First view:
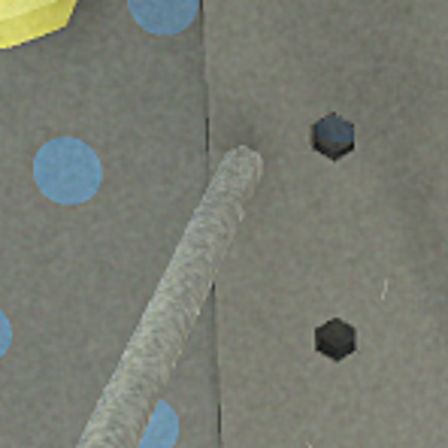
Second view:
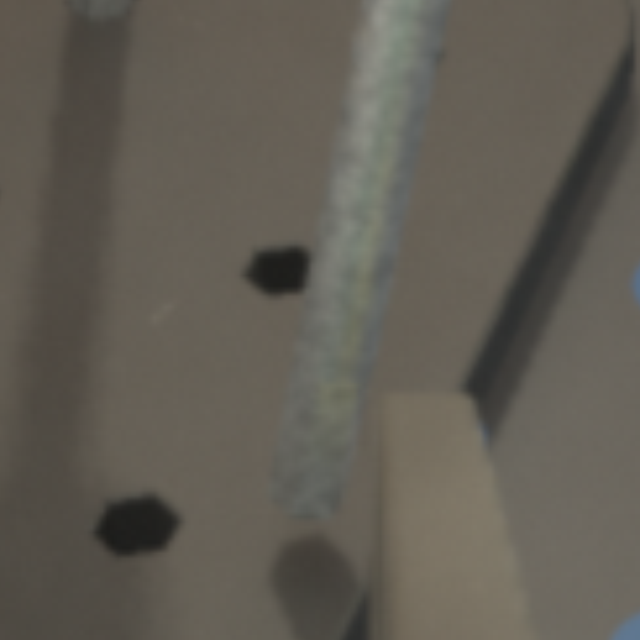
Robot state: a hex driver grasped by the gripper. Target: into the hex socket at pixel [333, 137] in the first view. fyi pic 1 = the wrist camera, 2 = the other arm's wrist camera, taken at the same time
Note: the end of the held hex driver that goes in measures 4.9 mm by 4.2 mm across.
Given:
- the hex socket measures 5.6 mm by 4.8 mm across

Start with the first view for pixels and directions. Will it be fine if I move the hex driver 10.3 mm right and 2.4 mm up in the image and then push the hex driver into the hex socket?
Not yet. Swing the hex driver's tail end 7° right and 15° up in the image, pivoting on its tip. Then make that move, and push it straight in.
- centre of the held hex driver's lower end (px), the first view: (244, 162)
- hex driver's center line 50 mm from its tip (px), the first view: (130, 399)
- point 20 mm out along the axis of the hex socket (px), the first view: (323, 171)
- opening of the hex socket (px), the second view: (136, 523)
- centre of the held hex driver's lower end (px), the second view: (304, 501)
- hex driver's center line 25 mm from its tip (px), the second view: (377, 139)
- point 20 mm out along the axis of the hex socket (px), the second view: (112, 278)
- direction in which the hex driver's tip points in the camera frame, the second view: [-0.17, 0.90, 0.41]
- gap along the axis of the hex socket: 2.9 mm
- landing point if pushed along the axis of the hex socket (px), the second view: (306, 535)
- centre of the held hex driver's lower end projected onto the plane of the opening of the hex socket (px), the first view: (246, 157)

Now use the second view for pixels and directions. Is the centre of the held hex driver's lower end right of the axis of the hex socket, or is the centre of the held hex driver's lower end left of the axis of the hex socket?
right
